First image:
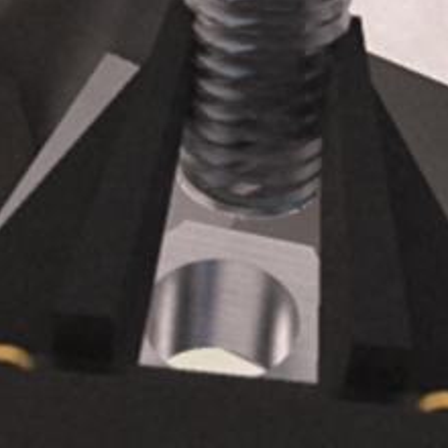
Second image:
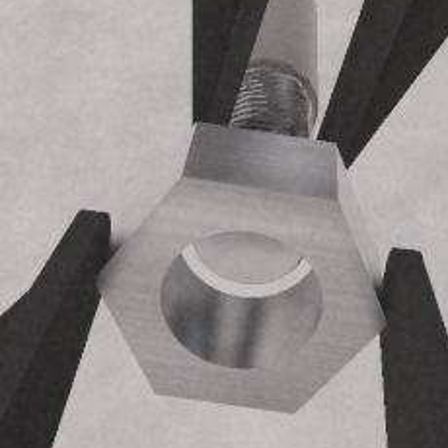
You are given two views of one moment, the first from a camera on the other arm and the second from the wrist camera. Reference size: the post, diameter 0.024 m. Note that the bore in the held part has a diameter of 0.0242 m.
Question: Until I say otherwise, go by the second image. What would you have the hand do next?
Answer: Move the held part 11 mm away from the viewer. Then slide it straight on.
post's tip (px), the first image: (249, 171)
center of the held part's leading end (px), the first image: (221, 315)
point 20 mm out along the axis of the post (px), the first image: (239, 269)
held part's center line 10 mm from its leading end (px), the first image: (216, 361)
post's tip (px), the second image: (250, 235)
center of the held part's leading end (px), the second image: (249, 236)
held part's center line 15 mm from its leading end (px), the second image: (243, 283)
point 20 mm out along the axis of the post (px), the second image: (243, 291)
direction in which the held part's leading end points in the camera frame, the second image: [0.03, -0.45, 0.89]
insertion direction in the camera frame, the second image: [0.03, -0.44, 0.90]
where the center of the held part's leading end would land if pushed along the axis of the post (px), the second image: (256, 185)
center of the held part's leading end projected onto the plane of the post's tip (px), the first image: (231, 215)
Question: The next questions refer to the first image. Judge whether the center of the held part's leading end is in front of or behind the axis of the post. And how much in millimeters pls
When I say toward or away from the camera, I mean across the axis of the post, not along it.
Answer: 10 mm in front
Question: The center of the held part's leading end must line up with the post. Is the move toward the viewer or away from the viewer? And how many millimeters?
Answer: 10 mm away
